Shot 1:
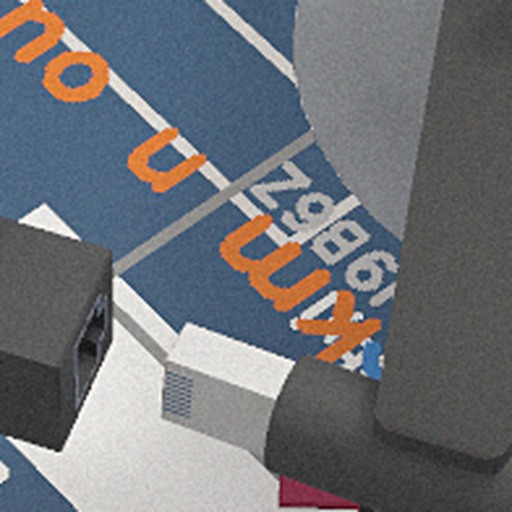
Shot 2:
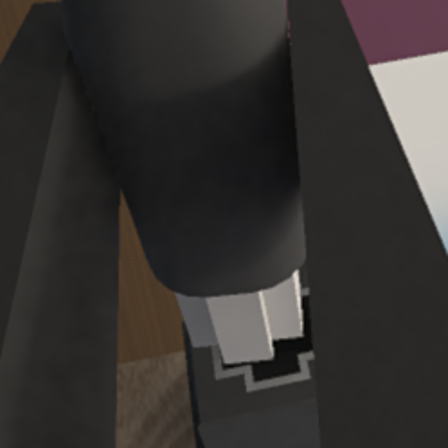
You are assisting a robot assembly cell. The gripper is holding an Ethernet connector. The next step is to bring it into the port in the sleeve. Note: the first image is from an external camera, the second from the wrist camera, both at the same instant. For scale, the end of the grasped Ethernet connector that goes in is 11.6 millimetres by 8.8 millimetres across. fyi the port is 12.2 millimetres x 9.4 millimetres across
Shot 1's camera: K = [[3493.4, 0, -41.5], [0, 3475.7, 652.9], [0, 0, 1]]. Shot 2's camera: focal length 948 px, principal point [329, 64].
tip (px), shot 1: [172, 370]
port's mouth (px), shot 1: [87, 352]
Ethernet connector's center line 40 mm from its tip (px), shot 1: [472, 480]
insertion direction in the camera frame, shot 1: [-0.93, -0.31, 0.22]
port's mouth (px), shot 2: [269, 331]
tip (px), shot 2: [247, 314]
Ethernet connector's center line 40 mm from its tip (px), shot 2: [188, 62]
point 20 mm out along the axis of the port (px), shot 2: [253, 248]
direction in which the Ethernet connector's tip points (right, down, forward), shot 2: [0.05, 0.68, 0.73]
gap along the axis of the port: 10.4 mm
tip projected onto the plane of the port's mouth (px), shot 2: [256, 353]
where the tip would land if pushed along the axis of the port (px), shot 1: [94, 346]
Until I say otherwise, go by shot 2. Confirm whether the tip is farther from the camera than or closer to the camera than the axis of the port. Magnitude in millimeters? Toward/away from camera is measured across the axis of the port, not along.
closer, 2.4 mm
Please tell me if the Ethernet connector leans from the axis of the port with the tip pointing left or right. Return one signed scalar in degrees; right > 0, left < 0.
0
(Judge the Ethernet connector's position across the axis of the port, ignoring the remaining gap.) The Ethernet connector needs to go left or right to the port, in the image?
Right
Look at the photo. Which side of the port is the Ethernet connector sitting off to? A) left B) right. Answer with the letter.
A
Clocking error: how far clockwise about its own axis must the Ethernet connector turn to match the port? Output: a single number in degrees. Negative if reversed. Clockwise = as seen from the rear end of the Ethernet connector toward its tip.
-7
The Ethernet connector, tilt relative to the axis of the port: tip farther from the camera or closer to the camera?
closer
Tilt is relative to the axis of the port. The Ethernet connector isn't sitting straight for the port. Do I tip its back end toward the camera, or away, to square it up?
Toward
